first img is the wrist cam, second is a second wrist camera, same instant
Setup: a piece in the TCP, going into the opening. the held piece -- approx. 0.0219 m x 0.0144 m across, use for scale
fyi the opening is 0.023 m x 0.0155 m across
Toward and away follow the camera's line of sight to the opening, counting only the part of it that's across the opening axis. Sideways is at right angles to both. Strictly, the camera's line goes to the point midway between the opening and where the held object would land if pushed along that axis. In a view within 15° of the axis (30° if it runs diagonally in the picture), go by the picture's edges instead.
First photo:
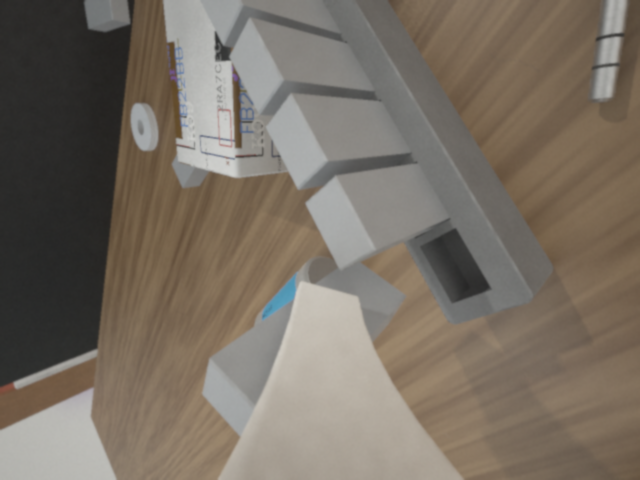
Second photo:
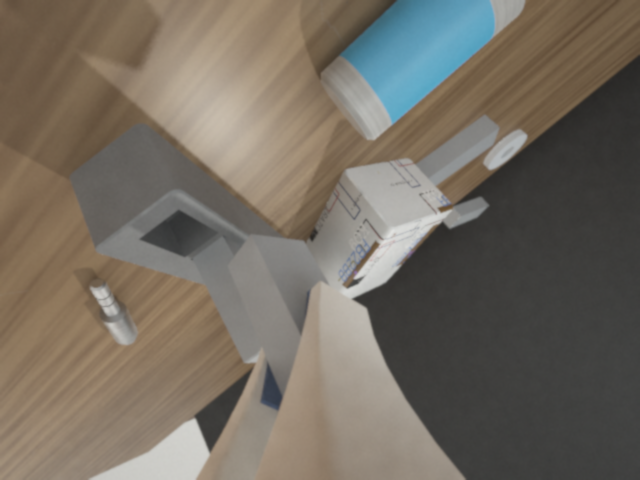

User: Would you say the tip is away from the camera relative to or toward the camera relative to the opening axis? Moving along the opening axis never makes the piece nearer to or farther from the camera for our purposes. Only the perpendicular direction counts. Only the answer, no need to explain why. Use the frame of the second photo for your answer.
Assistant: Toward
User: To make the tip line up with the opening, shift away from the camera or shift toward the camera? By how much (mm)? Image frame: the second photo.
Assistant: Away, 1 mm
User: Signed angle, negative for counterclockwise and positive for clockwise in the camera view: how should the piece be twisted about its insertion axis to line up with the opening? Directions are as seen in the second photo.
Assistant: 27°
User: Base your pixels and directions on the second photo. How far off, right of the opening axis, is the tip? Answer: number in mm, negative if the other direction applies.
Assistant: 21
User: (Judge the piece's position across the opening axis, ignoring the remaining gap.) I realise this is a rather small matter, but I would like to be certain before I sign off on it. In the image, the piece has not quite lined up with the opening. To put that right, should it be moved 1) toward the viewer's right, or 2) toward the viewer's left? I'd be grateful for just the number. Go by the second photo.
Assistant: 2
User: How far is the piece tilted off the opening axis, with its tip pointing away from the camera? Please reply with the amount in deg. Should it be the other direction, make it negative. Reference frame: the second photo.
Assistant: 7
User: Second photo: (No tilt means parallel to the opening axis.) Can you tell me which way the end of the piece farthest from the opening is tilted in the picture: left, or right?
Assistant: Left
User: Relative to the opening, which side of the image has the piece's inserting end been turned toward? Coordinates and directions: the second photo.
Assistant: Right
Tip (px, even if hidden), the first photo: (371, 289)
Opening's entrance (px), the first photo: (453, 266)
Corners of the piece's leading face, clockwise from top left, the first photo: (354, 258), (405, 295), (388, 321), (342, 285)
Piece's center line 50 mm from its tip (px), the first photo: (272, 379)
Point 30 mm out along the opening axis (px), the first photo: (410, 296)
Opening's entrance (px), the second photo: (182, 235)
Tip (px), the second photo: (266, 251)
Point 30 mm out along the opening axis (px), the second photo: (219, 311)
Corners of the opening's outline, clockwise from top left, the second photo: (138, 239), (178, 209), (218, 232), (185, 257)
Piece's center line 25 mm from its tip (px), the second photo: (299, 316)
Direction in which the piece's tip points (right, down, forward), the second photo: [-0.46, -0.73, 0.50]
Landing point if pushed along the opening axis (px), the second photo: (239, 206)
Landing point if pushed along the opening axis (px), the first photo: (401, 272)
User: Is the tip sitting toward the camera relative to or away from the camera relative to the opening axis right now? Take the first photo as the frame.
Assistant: Away
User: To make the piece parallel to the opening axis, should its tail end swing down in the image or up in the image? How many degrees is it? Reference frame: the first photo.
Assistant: Up, 8°
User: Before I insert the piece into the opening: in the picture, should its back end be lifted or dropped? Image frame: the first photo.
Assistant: Lifted
